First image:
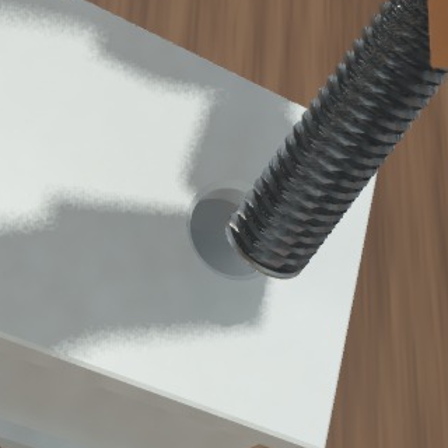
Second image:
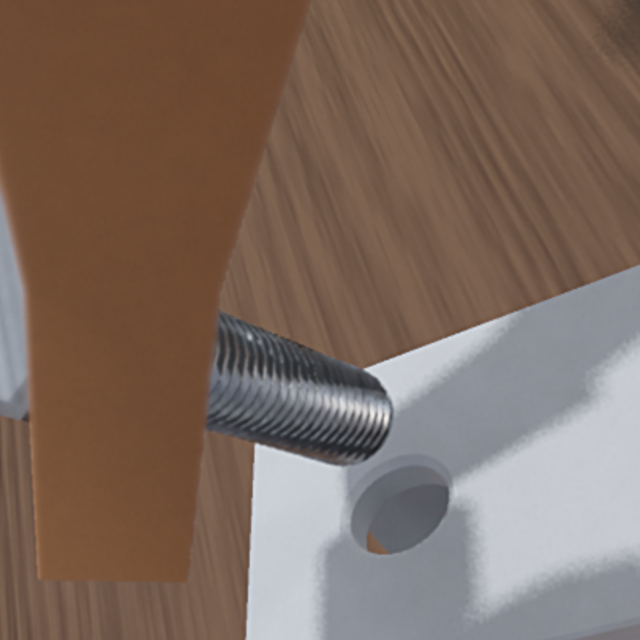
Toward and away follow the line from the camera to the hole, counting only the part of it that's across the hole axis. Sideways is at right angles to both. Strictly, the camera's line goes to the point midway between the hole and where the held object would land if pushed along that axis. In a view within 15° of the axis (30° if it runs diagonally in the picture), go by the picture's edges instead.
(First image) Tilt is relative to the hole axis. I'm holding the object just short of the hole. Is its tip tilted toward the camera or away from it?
Toward the camera.
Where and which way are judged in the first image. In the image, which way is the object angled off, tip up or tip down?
Tip down
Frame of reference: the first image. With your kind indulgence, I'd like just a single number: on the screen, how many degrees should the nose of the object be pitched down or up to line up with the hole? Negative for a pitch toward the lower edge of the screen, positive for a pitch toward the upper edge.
+15.2°
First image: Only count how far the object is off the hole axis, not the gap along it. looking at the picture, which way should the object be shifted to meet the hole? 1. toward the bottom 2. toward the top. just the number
2
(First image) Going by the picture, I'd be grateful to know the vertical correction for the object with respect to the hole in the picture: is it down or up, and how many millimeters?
Up, 3.5 mm
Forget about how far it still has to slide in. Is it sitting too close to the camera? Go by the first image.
Yes
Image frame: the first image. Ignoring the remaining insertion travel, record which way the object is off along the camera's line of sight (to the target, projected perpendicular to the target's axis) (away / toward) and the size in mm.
Toward, 4.0 mm
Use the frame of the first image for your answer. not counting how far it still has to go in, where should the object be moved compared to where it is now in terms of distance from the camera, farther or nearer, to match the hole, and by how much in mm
farther, 4.0 mm
